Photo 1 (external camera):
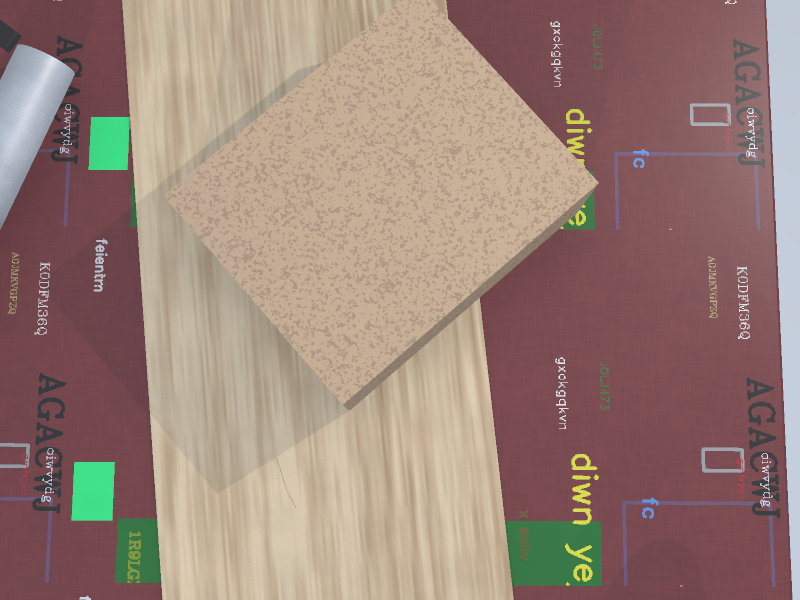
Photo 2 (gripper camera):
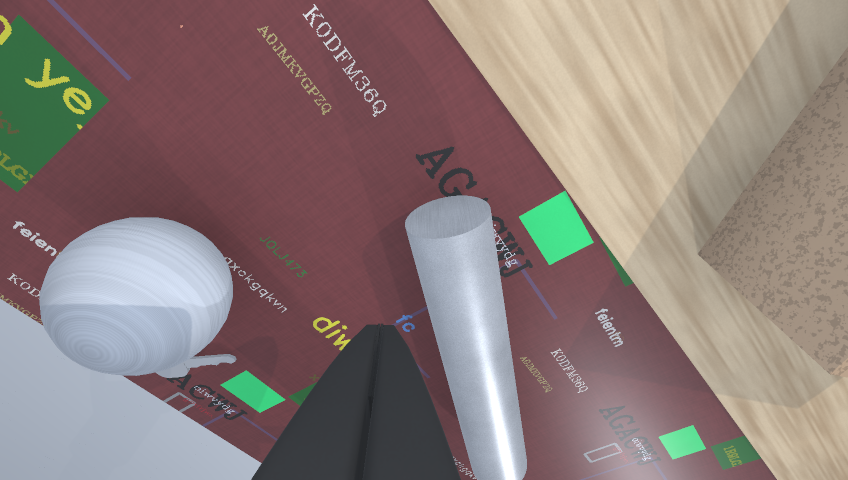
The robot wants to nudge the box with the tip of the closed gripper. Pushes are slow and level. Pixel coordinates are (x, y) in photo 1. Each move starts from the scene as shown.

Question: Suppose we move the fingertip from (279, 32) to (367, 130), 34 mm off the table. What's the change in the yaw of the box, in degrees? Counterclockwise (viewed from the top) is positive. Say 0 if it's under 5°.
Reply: -6

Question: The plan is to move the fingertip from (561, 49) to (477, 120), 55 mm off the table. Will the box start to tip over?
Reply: No

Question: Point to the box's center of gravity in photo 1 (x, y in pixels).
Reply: (382, 205)
